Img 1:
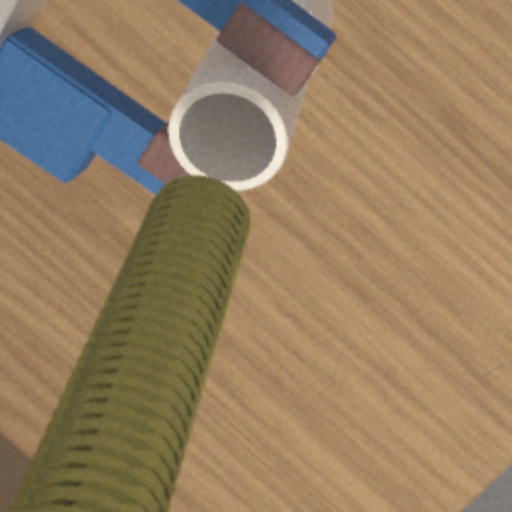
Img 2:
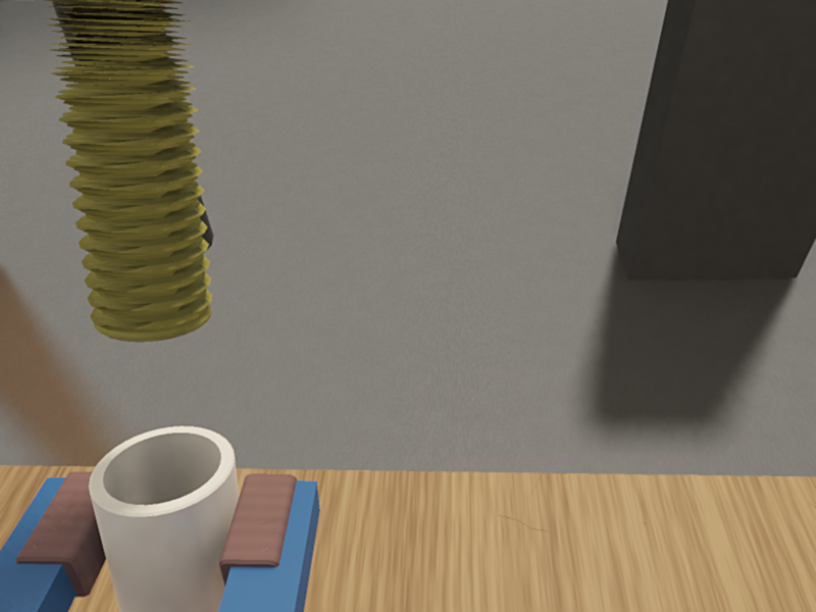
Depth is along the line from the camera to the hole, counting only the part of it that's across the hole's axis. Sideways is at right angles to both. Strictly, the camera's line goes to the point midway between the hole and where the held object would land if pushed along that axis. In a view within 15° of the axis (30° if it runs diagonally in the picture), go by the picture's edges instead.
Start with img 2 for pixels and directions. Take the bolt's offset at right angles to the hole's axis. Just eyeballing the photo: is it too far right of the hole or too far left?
It's too far right.
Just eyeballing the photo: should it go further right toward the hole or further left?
It should go further left.
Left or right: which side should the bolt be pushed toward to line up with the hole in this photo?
left
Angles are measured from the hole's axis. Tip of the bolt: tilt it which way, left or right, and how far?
2° to the right
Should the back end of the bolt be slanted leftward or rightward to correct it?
It should be slanted leftward.
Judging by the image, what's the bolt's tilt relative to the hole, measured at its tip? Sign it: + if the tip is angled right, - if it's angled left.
-2°
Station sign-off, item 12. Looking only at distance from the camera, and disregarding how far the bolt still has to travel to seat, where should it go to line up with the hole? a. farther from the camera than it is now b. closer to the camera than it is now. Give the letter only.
b
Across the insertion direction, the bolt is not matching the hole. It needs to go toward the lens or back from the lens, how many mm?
Toward the lens, 1 mm.
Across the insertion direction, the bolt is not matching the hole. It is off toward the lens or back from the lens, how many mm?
Back from the lens, 1 mm.
